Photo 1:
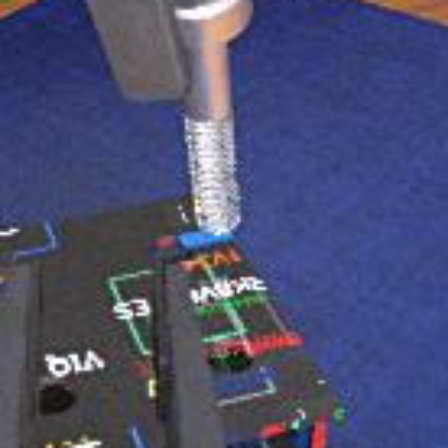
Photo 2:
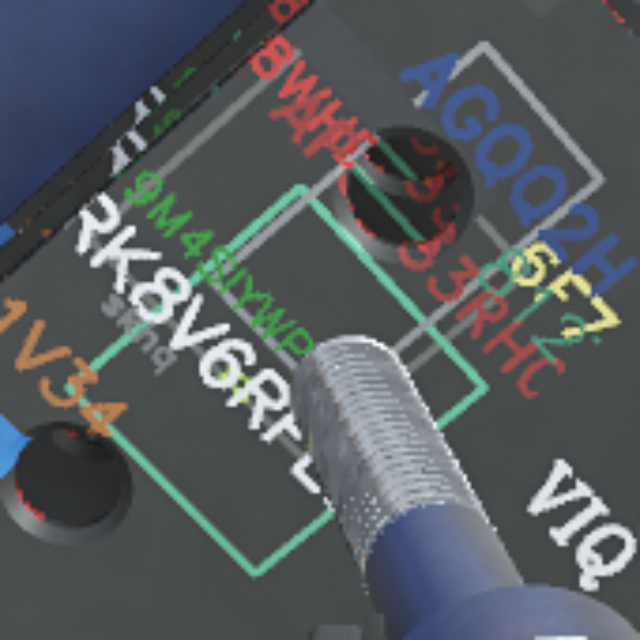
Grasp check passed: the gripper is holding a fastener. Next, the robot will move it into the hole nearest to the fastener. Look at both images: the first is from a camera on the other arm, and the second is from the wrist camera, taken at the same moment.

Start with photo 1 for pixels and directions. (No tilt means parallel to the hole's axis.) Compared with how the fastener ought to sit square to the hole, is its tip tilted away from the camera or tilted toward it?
Away from the camera

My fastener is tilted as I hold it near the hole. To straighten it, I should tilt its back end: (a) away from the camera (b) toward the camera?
a

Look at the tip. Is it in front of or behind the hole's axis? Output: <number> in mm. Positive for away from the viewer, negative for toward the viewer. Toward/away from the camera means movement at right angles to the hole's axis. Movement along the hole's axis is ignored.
5

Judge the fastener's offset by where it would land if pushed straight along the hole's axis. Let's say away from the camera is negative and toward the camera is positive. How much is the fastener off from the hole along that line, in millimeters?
-5 mm

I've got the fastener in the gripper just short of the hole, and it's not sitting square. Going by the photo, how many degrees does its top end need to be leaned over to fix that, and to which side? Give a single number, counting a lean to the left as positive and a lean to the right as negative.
-4.7°

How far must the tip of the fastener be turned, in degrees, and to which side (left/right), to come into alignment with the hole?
4.7 degrees, left

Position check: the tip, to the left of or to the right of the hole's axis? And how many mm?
left, 4 mm

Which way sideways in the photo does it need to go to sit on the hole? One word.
right
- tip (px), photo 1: [218, 218]
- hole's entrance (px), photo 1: [228, 354]
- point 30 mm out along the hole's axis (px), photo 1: [232, 257]
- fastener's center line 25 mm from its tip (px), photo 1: [210, 138]
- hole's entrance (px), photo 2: [403, 196]
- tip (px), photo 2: [347, 391]
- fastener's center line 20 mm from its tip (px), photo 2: [396, 489]
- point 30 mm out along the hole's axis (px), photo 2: [391, 302]
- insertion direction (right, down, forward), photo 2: [-0.01, -0.46, 0.89]
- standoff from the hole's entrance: 37 mm
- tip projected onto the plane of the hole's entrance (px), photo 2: [368, 247]
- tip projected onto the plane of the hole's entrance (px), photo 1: [214, 340]

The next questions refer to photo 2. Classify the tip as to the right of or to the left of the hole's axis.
left

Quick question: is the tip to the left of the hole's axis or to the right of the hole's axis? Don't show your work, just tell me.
left
